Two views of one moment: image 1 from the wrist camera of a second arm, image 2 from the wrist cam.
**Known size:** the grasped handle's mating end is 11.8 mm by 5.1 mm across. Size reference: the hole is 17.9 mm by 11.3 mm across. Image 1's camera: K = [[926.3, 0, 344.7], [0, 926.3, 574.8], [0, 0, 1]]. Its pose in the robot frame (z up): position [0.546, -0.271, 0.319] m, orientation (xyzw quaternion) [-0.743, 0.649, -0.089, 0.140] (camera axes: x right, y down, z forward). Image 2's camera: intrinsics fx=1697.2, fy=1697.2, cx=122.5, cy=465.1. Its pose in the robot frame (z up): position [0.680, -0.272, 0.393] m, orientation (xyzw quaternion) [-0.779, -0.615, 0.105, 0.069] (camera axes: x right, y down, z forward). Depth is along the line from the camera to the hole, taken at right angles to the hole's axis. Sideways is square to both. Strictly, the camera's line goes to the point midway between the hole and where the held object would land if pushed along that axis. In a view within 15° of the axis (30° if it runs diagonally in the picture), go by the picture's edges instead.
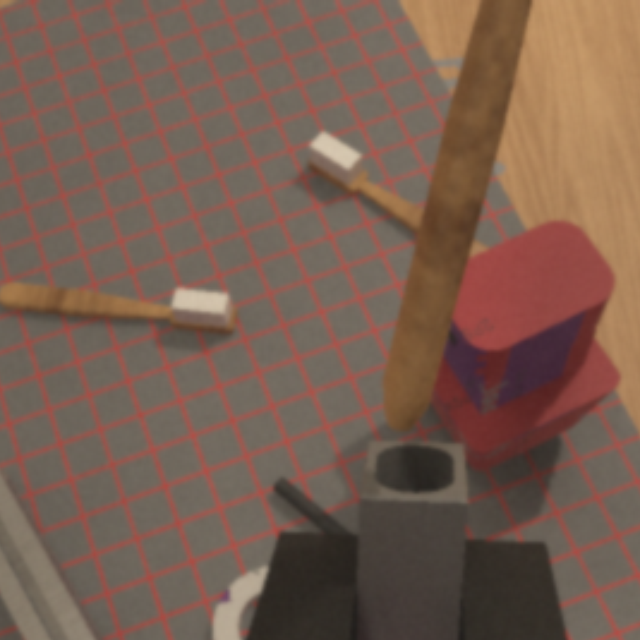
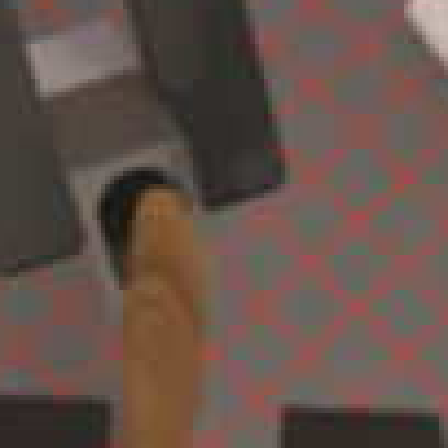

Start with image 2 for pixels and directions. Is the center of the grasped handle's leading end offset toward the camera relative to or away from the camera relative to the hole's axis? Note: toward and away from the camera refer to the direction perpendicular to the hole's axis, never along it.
Toward

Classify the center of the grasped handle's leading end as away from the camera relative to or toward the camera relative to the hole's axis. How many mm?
Toward, 3.5 mm

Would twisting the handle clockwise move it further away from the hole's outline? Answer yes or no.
No

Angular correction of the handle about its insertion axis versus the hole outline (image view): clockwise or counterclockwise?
clockwise
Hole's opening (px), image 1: (414, 467)
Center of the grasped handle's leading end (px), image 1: (397, 421)
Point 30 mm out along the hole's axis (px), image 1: (424, 247)
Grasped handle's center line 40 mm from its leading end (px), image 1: (481, 94)
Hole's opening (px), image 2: (150, 236)
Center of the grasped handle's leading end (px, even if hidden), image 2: (173, 221)
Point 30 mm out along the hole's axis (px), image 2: (194, 327)
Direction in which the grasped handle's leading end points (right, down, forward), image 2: [0.06, -0.49, 0.87]
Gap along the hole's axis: 8.3 mm
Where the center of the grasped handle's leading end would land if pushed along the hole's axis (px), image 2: (161, 199)
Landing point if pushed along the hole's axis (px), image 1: (395, 478)

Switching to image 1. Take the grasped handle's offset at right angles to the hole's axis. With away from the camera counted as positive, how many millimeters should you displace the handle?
4.0 mm

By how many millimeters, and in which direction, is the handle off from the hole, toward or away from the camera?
4.0 mm toward the camera
